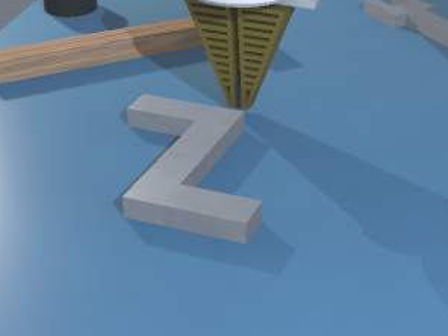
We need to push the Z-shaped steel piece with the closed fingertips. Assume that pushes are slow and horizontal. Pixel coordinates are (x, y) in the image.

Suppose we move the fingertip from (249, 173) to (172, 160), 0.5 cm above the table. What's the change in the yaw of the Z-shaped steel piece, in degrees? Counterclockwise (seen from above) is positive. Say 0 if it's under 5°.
0
